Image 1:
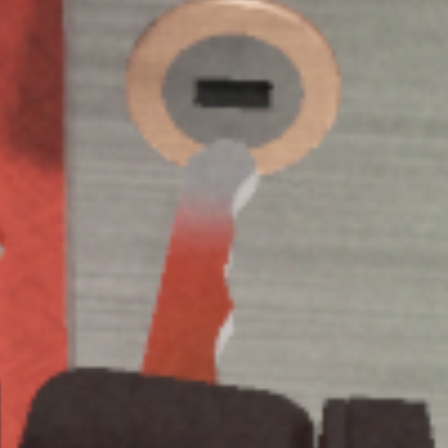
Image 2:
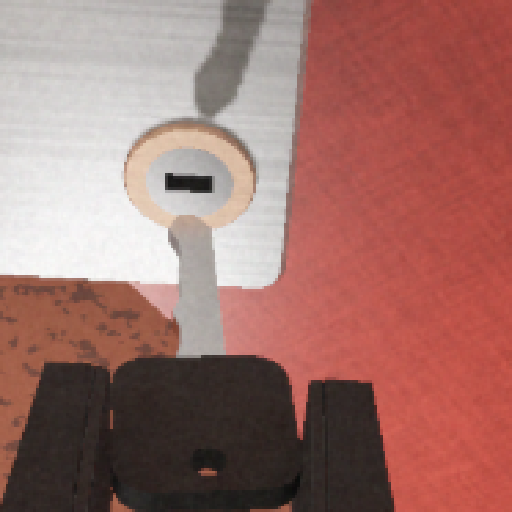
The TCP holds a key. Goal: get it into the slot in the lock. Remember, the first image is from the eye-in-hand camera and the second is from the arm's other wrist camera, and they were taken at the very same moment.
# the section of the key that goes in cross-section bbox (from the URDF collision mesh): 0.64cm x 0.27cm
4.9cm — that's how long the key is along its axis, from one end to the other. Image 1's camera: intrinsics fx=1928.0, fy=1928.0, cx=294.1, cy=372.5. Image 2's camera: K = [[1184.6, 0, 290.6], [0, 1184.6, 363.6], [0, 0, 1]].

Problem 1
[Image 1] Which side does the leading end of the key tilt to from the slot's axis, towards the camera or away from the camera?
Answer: towards
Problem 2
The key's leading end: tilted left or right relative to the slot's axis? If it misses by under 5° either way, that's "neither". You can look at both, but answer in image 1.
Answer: right
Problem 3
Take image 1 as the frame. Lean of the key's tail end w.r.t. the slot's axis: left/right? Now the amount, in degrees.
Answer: left, 6.4°
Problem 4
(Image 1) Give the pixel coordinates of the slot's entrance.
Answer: (232, 93)
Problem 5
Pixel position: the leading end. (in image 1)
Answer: (231, 152)
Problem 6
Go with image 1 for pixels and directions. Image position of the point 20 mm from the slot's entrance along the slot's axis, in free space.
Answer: (228, 238)
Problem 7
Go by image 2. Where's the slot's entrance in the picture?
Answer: (189, 183)
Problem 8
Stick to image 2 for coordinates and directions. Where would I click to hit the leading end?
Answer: (186, 221)
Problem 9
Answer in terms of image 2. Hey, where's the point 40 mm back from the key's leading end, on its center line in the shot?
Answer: (204, 437)
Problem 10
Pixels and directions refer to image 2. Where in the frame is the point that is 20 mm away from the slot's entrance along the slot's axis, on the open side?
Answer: (180, 279)
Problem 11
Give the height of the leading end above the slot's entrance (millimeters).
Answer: 8.5 mm
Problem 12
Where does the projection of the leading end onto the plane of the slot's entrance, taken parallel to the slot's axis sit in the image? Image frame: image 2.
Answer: (189, 183)
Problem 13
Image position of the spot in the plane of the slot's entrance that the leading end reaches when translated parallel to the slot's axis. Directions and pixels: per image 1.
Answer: (232, 93)
